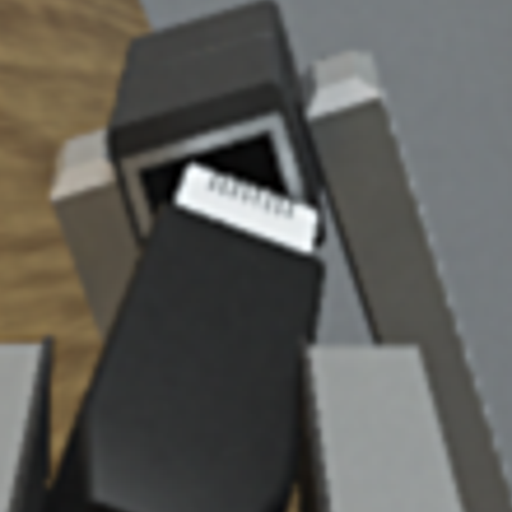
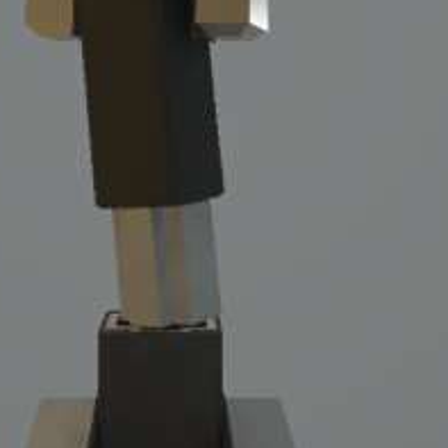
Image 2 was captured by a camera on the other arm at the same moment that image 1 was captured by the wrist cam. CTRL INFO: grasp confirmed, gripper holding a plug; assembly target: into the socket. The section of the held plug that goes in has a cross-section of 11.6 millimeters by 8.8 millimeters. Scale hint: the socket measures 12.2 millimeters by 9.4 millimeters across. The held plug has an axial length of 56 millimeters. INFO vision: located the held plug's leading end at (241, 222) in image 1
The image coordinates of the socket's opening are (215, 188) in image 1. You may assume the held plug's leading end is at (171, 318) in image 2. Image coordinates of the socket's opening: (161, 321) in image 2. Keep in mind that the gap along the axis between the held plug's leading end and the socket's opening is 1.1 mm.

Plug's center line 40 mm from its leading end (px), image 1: (178, 452)
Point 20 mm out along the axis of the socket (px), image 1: (209, 275)
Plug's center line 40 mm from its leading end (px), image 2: (143, 17)
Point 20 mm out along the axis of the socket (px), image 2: (161, 171)
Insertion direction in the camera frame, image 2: [0.00, 0.99, -0.13]
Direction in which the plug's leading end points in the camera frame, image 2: [0.10, 0.99, -0.13]
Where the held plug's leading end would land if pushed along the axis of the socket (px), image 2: (171, 326)
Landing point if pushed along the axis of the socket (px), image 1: (241, 218)
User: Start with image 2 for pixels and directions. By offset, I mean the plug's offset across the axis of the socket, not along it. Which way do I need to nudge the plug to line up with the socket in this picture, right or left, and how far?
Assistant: Left, 1.4 mm
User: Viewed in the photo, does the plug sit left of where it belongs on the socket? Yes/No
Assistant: No
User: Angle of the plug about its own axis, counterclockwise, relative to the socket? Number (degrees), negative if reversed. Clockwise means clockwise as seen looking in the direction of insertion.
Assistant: -36.2
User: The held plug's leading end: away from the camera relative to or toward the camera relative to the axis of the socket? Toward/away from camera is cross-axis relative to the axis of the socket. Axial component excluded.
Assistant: Toward
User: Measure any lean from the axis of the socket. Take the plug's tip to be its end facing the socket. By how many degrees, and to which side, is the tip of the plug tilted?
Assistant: 5.7° to the right
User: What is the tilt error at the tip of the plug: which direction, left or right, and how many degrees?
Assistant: Right, 5.7°
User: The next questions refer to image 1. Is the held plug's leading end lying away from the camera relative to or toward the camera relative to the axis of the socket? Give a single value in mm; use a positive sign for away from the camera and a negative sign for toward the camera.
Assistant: 2.5
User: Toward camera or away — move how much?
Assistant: 2.5 mm toward the camera.
